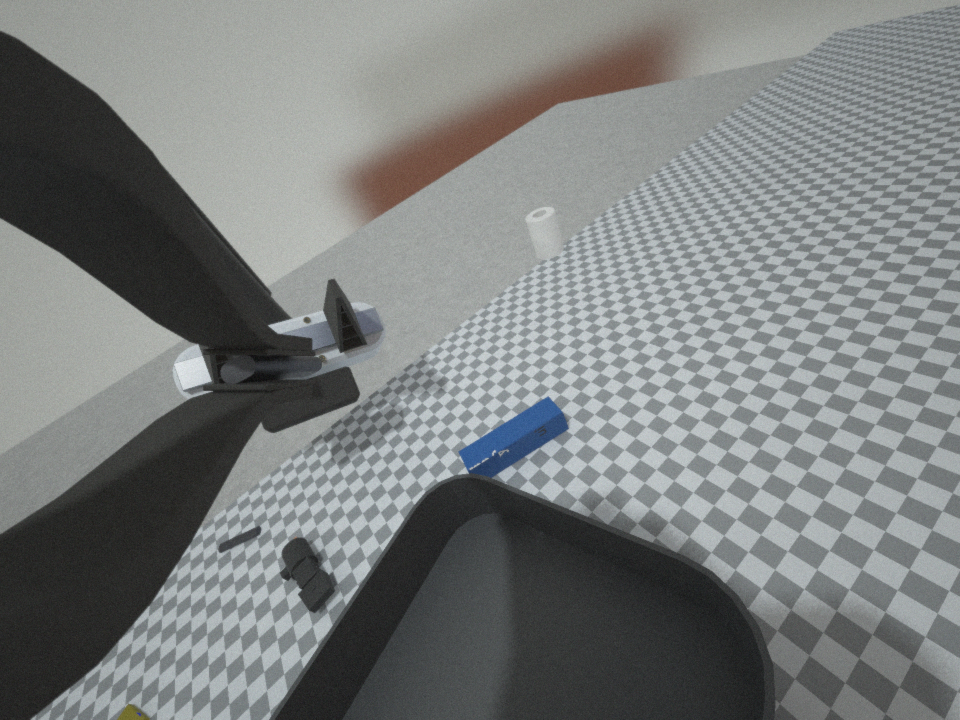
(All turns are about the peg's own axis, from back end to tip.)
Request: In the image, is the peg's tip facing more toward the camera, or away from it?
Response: away
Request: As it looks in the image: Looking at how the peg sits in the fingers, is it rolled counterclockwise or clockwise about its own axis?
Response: counterclockwise
